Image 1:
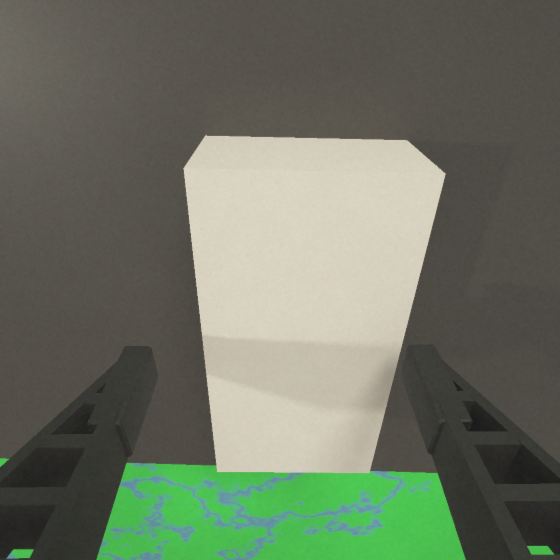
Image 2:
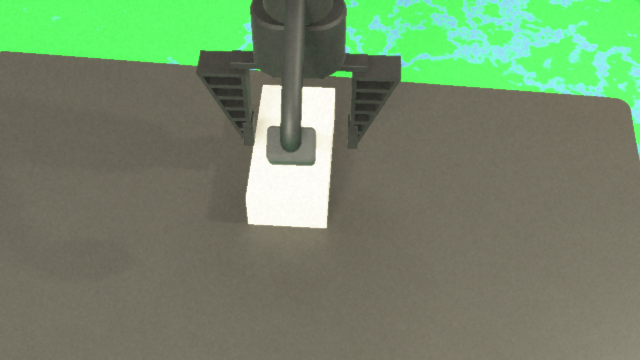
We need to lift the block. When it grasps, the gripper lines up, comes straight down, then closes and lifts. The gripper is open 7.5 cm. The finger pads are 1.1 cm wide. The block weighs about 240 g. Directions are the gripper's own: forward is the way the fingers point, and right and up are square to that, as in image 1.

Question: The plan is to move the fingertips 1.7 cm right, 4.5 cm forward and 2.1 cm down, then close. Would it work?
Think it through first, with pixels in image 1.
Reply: Open fingertips: [232, 322] and [407, 321]
Their height above the table: -0.4 cm
Way in: a finger hits the block at [206, 377].
Answer: No
